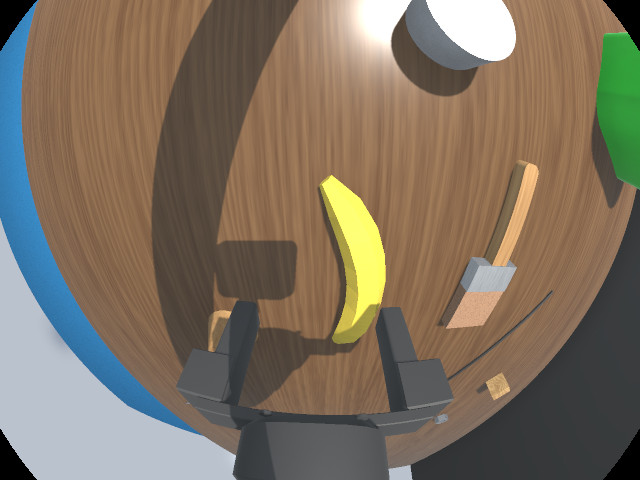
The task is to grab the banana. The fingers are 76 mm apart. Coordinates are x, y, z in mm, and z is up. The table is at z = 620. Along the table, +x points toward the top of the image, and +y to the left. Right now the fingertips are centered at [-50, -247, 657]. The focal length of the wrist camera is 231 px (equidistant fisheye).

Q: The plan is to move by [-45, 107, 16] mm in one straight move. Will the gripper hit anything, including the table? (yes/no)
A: no
